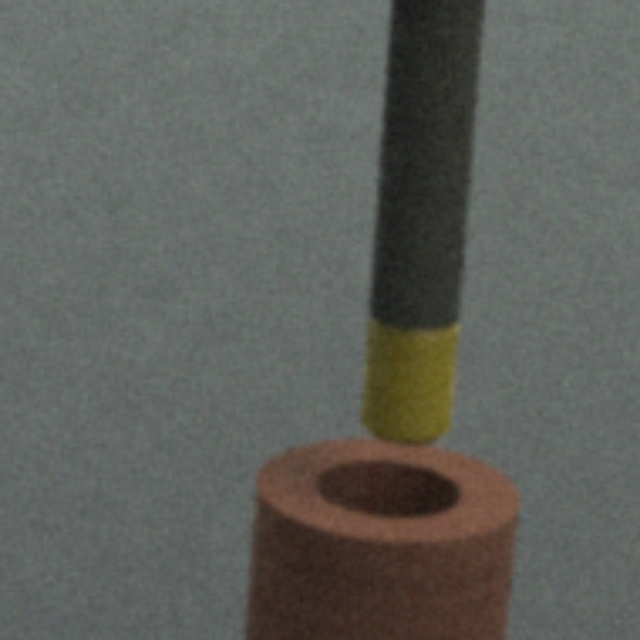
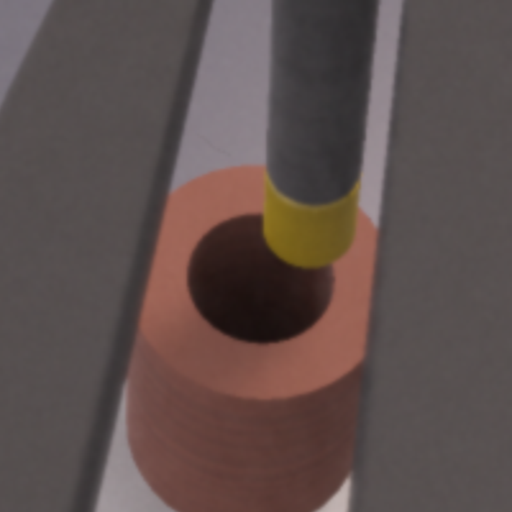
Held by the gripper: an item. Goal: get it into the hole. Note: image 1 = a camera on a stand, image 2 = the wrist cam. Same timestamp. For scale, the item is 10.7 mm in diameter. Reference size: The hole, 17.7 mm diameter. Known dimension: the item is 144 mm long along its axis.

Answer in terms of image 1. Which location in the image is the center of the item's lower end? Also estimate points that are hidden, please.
[405, 432]
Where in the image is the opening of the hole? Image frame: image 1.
[388, 488]
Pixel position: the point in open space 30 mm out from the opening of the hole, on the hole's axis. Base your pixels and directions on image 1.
[409, 253]
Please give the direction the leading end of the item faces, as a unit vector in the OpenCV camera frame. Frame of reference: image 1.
[-0.03, 0.93, 0.36]
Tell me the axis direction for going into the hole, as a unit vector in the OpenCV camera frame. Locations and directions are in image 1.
[-0.03, 0.92, 0.39]
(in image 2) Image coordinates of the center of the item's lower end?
[309, 231]
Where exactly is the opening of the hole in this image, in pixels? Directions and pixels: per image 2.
[260, 277]
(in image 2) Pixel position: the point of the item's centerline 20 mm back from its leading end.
[316, 136]
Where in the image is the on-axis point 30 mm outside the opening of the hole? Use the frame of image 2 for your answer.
[277, 137]
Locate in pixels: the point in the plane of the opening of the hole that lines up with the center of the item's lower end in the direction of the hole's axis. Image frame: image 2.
[303, 272]
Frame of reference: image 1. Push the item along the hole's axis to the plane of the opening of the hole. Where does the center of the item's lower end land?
[398, 505]
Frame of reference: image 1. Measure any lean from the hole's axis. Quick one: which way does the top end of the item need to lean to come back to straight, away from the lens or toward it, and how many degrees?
Toward the lens, 2.3°
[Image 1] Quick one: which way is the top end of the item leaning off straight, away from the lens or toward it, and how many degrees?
Away from the lens, 2.3°
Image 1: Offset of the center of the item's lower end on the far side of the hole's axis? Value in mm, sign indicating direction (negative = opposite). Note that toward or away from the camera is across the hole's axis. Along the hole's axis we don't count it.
-5.0
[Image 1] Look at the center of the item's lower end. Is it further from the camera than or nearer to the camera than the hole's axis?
Nearer
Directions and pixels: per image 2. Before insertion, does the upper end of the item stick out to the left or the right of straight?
left
